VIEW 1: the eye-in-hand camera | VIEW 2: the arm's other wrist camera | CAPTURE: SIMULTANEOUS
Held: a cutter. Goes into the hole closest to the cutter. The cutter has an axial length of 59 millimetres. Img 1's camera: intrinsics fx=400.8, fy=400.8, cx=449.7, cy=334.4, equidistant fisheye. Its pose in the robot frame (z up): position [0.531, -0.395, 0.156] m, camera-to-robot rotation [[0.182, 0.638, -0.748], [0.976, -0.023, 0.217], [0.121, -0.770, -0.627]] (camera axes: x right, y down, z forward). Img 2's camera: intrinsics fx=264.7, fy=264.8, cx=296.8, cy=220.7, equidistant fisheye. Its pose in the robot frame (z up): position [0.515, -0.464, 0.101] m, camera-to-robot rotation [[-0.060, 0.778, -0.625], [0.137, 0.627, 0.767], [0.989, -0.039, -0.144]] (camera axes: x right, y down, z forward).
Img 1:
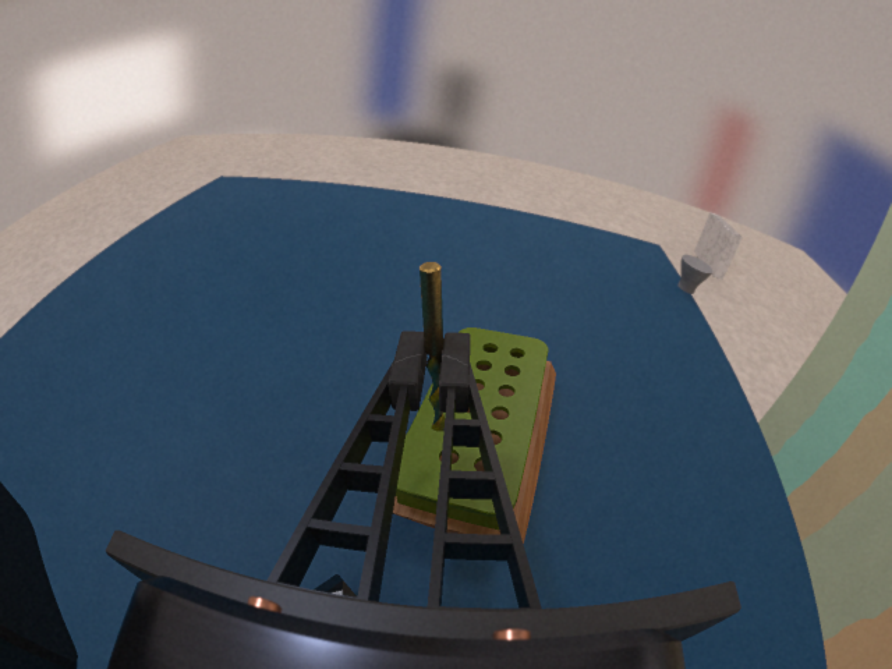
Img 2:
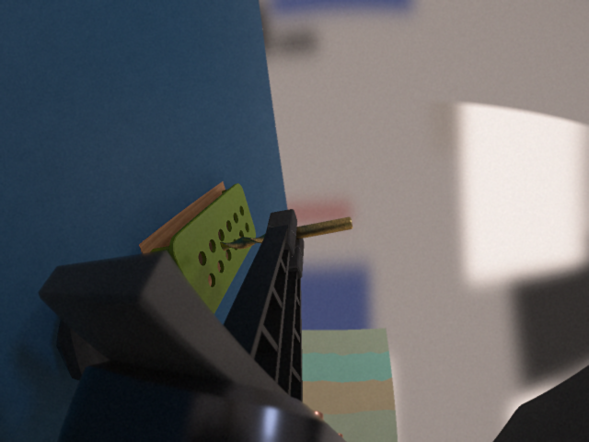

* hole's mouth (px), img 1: (449,456)
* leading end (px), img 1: (439,428)
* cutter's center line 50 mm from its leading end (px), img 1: (431,297)
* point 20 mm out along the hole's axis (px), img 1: (448,419)
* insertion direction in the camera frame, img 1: [0.01, 0.80, 0.60]
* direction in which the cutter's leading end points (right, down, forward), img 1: [0.02, 0.81, 0.58]
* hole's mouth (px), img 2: (202,258)
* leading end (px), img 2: (222,246)
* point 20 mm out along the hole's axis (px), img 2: (239,253)
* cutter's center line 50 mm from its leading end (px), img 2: (330,226)
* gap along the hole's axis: 12 mm
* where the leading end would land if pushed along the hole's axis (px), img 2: (201,249)
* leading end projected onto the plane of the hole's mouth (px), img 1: (440,449)
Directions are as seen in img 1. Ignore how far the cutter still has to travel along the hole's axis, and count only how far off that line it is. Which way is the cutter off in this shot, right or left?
It's off to the left.
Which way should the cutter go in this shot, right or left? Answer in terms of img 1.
It should go right.
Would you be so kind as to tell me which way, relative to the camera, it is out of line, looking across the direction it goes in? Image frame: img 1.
Away from the camera
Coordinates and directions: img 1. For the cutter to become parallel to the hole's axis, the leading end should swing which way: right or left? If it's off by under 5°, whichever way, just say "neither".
neither
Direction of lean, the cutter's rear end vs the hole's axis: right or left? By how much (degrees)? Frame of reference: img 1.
left, 1°
